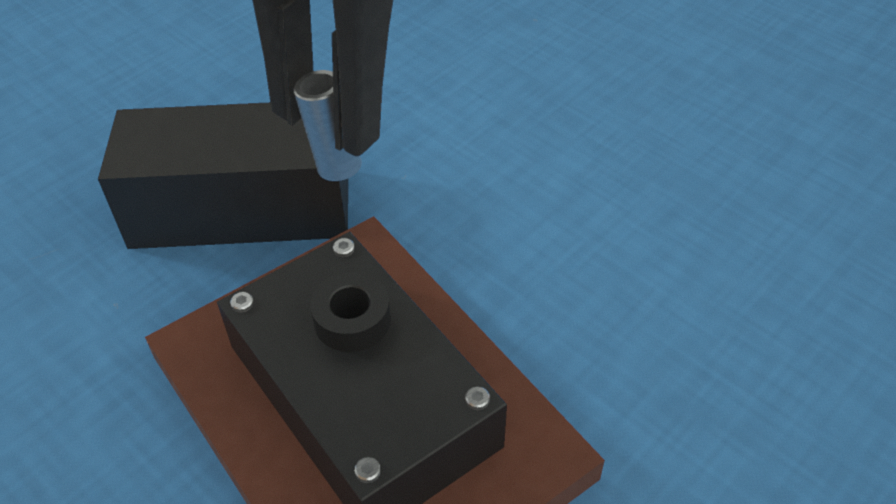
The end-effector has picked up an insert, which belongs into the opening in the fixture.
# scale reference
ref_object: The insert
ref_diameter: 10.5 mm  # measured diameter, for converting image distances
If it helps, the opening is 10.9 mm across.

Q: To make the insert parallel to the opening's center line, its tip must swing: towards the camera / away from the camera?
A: Away
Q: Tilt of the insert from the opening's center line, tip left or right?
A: Right
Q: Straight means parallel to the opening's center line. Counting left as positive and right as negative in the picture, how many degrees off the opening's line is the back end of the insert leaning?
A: 5.5°
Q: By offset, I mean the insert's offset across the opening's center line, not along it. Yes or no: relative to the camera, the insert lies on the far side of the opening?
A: Yes
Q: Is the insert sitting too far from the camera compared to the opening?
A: Yes
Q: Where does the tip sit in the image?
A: (339,165)
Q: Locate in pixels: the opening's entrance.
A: (349,301)
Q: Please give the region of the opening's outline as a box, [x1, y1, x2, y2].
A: [329, 286, 369, 317]
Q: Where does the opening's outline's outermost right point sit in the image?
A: (369,298)
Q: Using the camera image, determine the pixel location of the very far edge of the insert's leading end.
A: (337,151)
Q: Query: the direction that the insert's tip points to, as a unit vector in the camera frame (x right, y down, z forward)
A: [0.12, 0.67, 0.73]
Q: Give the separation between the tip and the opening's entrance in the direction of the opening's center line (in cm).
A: 4.92
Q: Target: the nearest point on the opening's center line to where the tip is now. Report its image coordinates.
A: (329,171)
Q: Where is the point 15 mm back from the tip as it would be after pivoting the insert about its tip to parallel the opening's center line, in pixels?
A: (332,116)
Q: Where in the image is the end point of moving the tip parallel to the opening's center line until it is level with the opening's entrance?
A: (358,295)
